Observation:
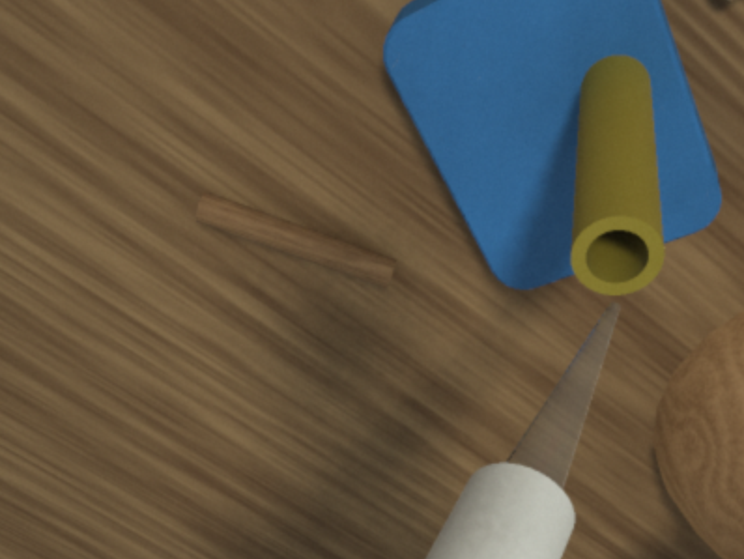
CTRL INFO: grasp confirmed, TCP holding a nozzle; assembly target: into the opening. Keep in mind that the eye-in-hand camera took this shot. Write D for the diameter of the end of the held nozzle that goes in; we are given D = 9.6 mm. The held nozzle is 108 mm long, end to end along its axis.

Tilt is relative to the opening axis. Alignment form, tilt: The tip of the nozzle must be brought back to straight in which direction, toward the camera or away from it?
The tip must be brought back 3° toward the camera.
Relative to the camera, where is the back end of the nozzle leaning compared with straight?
Toward the camera
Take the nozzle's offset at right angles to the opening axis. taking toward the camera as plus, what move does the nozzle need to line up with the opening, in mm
+3.2 mm
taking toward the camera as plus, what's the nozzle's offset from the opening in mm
-3.2 mm
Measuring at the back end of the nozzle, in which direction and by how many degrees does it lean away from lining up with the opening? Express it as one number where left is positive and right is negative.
+14°
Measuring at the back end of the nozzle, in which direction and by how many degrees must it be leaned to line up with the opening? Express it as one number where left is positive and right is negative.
-14°
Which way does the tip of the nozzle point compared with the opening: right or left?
Right
